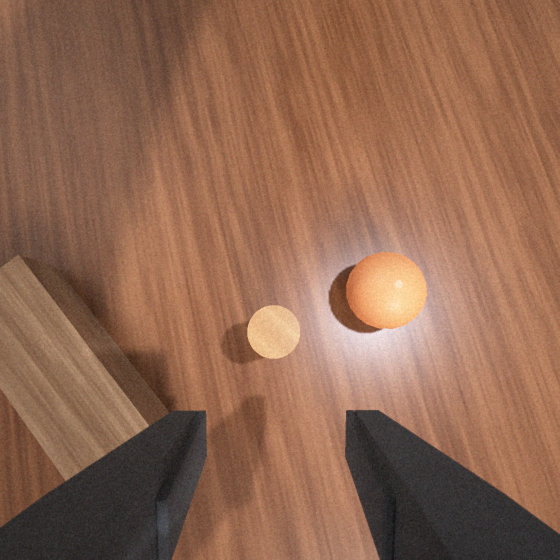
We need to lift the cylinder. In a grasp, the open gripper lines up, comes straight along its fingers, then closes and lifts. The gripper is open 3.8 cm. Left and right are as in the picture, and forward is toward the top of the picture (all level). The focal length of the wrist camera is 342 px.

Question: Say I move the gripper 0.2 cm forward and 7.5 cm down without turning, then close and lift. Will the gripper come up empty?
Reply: Yes

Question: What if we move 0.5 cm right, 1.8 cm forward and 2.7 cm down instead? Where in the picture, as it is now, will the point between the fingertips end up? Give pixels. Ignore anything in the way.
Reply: [290, 361]

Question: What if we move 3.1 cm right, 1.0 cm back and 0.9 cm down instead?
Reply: [381, 461]
